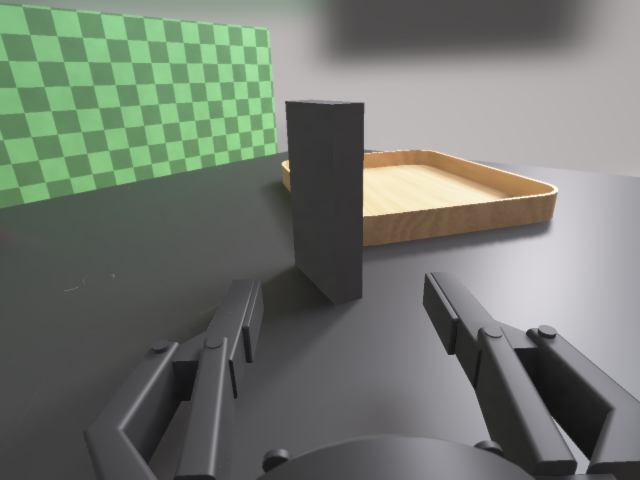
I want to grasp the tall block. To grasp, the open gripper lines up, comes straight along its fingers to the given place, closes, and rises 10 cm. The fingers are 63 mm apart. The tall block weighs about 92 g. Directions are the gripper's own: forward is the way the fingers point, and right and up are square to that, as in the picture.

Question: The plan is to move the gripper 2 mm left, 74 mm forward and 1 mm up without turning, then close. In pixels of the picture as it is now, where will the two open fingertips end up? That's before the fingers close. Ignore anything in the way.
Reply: (273, 227) and (384, 223)

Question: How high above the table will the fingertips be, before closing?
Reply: 38 mm

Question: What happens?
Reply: It's held firmly, and lifts cleanly.
